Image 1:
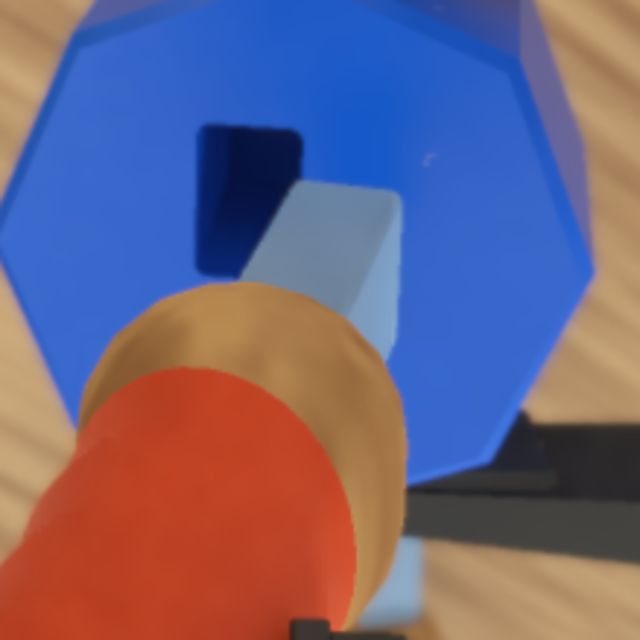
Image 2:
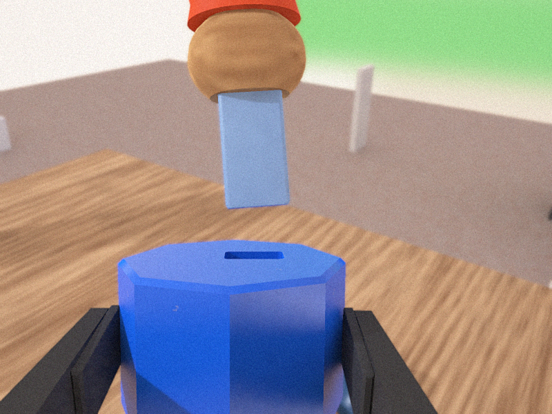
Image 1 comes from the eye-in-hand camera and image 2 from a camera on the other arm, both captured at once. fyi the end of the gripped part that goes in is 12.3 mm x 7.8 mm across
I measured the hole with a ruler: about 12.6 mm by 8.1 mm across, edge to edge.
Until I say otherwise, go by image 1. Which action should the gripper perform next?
Swing the gripped part's rear end 6.8 deg to the right and 5.9 deg toward the viewer, pivoting on its tip. Shift the gripped part 8.0 mm to the left and 2.3 mm away from the viewer. Then slide it straight in.

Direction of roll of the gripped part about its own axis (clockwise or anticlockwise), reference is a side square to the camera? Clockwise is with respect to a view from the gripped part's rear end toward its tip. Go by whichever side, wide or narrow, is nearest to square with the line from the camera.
anticlockwise
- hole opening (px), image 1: (248, 203)
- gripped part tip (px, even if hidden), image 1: (346, 260)
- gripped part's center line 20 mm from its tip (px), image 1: (278, 398)
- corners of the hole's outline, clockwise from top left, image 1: (196, 122), (304, 129), (298, 282), (194, 275)
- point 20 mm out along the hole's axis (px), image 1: (213, 308)
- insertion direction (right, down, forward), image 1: [0.12, -0.37, 0.92]
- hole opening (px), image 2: (254, 255)
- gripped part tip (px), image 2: (257, 206)
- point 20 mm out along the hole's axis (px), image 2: (254, 161)
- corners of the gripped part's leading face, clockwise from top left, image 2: (227, 208), (289, 203), (286, 205), (228, 209)
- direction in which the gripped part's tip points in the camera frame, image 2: [0.07, 1.00, -0.03]
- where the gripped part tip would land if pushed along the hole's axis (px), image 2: (257, 263)
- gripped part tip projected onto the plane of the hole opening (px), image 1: (357, 203)
